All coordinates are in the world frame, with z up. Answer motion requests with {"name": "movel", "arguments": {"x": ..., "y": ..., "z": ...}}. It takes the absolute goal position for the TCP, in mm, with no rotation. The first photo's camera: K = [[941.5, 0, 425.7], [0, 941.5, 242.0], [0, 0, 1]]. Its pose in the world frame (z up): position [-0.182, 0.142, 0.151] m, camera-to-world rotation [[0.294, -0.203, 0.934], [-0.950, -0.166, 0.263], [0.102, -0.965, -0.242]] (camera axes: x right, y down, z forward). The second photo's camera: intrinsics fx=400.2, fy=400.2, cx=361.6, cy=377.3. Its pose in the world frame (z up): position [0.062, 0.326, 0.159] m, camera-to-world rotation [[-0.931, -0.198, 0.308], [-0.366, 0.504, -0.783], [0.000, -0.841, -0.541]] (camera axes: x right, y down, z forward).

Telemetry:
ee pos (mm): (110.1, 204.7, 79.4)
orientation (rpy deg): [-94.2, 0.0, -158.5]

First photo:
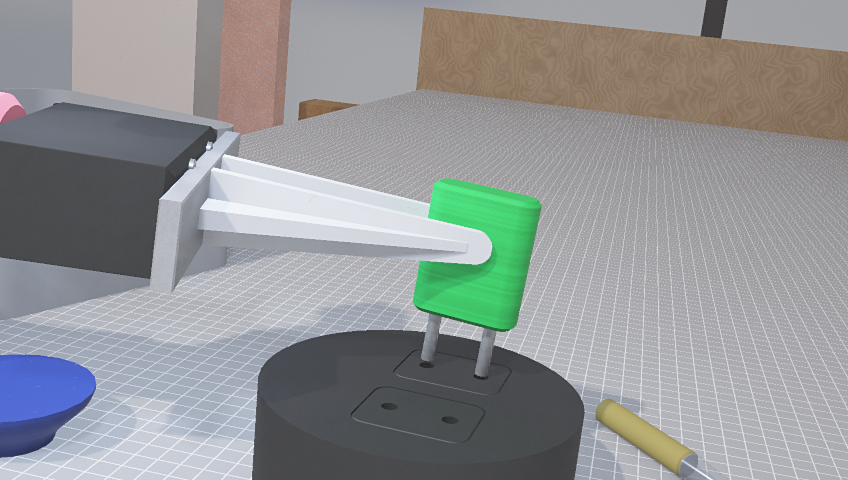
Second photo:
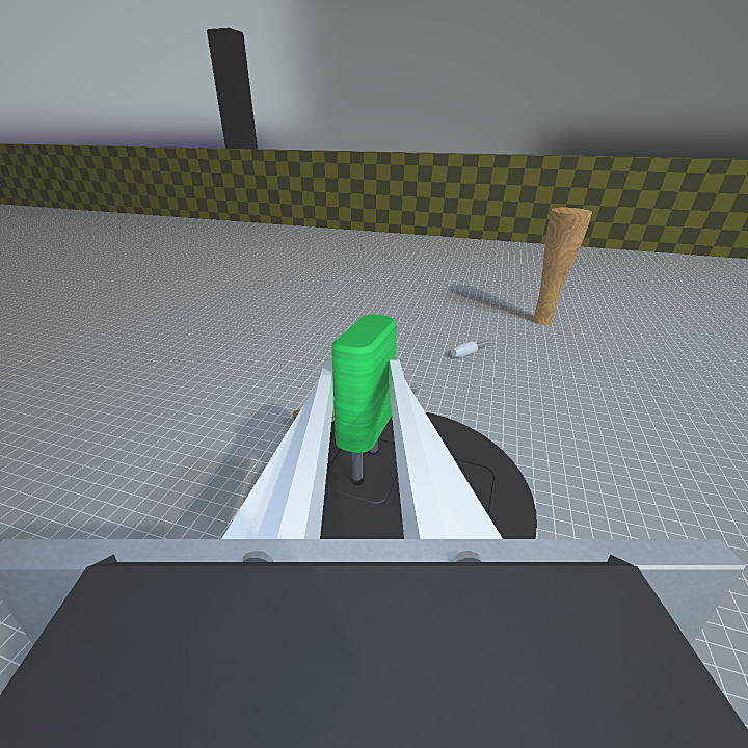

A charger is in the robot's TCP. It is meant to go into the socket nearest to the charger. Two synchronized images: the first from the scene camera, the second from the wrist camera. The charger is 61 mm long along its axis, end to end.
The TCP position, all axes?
(110.1, 204.7, 79.4)
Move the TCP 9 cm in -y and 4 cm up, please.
{"name": "movel", "arguments": {"x": 110.1, "y": 114.7, "z": 119.4}}
